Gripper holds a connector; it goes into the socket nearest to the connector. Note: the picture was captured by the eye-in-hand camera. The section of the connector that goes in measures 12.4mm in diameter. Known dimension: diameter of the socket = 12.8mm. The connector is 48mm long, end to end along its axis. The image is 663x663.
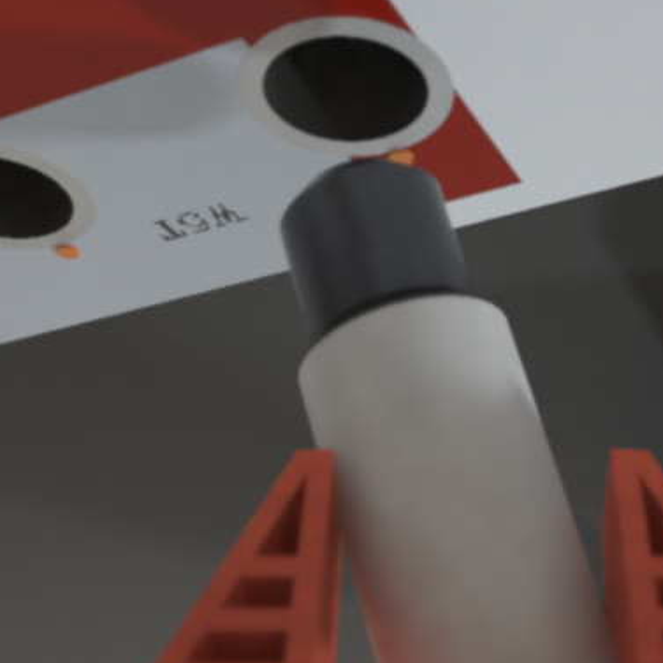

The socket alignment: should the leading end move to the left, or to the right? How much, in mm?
left, 0.9 mm

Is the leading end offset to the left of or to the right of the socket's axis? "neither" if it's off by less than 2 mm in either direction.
neither

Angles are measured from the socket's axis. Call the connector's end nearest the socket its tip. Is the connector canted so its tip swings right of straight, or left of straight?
Left

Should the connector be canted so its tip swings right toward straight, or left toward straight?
Right
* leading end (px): (354, 194)
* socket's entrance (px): (346, 91)
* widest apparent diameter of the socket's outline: 167 px
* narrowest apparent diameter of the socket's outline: 106 px
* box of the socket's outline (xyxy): [262, 35, 429, 141]
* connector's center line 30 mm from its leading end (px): (466, 559)
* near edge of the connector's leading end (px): (355, 159)
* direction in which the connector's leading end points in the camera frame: [-0.28, -0.91, 0.32]
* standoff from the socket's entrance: 9.2 mm
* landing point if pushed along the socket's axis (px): (357, 91)
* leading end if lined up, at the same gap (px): (342, 193)
